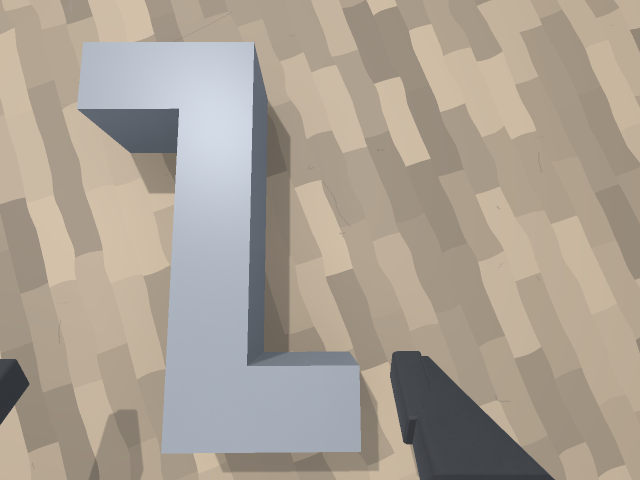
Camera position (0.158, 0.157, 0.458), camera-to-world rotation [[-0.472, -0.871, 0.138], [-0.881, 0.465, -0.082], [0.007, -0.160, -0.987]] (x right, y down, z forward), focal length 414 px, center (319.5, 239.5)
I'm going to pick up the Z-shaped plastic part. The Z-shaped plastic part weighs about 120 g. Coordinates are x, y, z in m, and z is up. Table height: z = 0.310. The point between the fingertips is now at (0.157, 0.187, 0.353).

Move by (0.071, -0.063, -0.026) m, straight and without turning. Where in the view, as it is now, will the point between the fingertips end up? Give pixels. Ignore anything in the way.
(304, 78)

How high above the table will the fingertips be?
0.017 m

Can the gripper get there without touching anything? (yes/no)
no

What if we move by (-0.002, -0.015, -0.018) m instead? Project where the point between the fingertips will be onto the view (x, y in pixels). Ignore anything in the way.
(275, 338)
